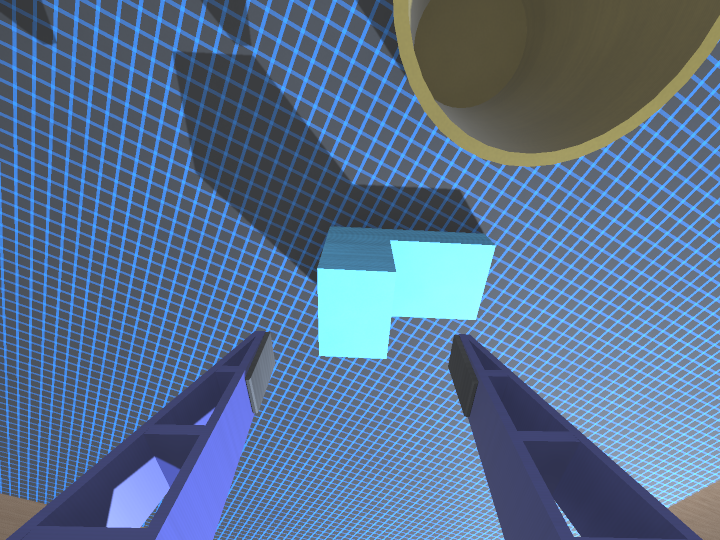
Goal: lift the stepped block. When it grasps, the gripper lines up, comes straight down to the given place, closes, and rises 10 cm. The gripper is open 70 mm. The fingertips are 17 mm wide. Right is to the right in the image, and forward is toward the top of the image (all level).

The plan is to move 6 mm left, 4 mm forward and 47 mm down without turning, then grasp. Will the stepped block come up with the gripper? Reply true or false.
true

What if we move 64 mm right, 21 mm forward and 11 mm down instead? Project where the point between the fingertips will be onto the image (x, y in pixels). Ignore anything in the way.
(525, 289)

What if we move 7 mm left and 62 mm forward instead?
(339, 190)
